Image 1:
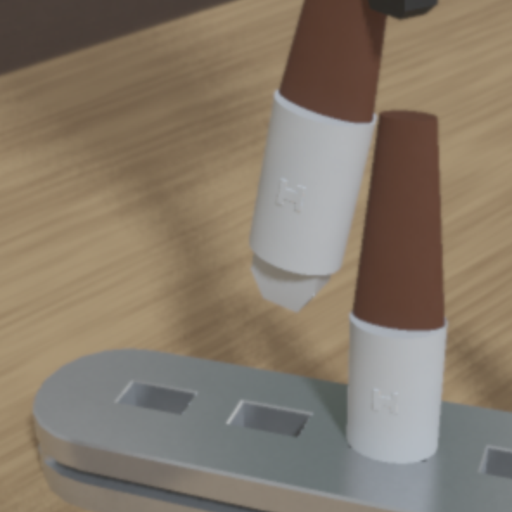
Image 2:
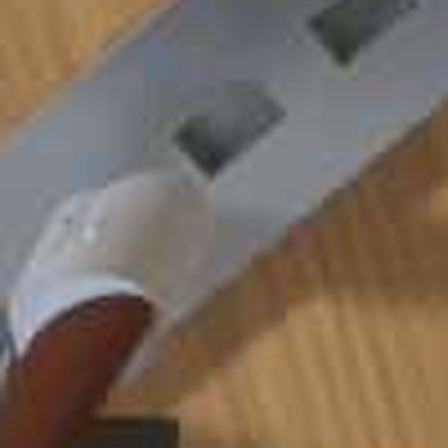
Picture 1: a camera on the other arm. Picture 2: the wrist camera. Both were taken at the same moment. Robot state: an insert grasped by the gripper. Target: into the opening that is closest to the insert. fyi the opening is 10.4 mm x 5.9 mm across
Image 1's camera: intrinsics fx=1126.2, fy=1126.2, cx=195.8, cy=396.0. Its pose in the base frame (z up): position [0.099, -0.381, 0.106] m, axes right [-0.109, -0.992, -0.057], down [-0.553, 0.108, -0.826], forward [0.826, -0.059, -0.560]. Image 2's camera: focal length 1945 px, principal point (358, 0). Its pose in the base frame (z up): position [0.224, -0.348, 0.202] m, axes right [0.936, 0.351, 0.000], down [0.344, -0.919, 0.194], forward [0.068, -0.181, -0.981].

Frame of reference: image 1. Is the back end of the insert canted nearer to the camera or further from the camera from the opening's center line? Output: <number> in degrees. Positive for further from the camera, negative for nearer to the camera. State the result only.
-3
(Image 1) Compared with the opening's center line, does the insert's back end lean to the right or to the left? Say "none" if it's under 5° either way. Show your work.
Tip at (284, 301)
30 mm back along its center line: (330, 80)
If it were straight, that would be at (281, 73)
The difference has a component of 48.5 px to the right
At about 8.78 px/mm, that's 48.5 / 8.78 = 5.5 mm
Its back end leans asin(5.5 / 30) = 11° that way, so its tip points to the left
Final answer: right
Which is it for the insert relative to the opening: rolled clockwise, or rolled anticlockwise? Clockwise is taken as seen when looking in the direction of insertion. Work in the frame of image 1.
clockwise
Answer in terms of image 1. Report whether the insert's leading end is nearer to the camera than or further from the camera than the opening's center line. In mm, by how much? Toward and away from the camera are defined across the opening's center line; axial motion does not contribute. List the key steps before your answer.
Image 1: tip at (284, 301), opening at (269, 418)
Image 2: tip at (167, 191), opening at (229, 127)
Let g be the gap along the axis, d the offset away from image 1's camera, and s the offset to the right in image 1
s ≈ 2.4 mm
In image 1 it looks 15.2 mm out along the axis: 0.82 g + 0.58 d - 0.01 s = 15.2
In image 2 it looks -4.0 mm across the axis (right is positive): 0.97 d - 0.26 s = -4.0
Solving: g = 21.0 mm, d = -3.5 mm
Final answer: nearer, 3.5 mm
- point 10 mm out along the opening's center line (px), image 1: (268, 359)
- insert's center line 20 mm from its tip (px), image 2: (111, 294)
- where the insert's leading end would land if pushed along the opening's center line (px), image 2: (187, 130)
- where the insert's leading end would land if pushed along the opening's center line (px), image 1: (286, 432)
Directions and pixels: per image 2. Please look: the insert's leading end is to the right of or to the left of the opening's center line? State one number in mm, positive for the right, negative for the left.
-3.9
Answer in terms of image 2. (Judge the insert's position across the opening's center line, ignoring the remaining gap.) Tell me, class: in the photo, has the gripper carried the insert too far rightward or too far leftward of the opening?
It has carried it too far leftward.
